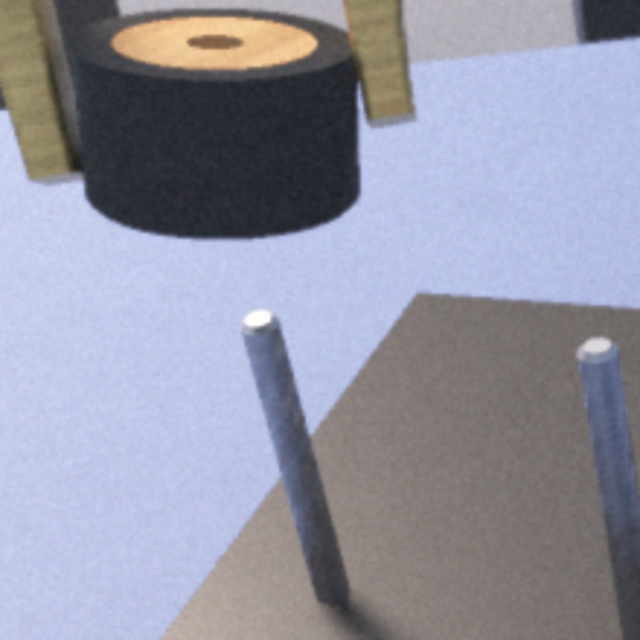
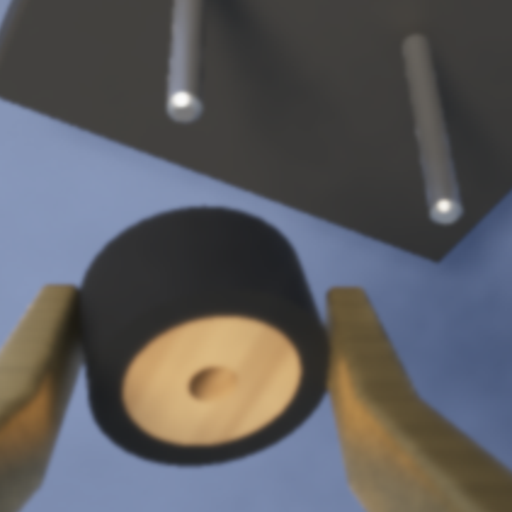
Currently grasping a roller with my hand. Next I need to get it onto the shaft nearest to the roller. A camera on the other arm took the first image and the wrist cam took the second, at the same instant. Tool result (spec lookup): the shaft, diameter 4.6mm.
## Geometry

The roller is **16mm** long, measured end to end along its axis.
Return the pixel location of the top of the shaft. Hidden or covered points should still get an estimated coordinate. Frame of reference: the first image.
[258, 318]

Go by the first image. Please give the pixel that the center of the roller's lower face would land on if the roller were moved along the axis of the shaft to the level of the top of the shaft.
[271, 369]

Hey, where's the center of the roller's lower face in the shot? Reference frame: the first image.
[224, 198]

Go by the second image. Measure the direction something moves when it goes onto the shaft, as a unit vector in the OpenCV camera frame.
[0.00, -0.75, 0.66]

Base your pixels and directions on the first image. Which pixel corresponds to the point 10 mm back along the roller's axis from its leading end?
[218, 101]

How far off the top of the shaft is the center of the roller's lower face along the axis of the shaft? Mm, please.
20.9 mm

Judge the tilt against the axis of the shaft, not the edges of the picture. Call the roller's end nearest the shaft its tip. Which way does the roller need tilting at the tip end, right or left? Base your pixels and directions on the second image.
Right

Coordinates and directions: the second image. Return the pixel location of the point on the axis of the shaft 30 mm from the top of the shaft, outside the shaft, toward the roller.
[174, 288]

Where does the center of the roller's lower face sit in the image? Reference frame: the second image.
[191, 294]

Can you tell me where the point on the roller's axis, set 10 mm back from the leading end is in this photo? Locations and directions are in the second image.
[204, 348]

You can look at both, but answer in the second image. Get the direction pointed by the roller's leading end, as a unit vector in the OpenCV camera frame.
[-0.19, -0.63, 0.76]

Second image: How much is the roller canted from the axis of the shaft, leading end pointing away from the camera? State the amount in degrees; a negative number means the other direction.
10

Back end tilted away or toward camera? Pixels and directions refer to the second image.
toward

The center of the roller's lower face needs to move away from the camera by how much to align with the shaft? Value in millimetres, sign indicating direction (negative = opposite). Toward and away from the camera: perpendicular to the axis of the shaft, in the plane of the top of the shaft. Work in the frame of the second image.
-11.6

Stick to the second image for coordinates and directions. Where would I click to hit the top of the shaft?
[184, 112]

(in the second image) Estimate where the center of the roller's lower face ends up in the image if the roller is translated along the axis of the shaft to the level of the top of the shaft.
[196, 178]
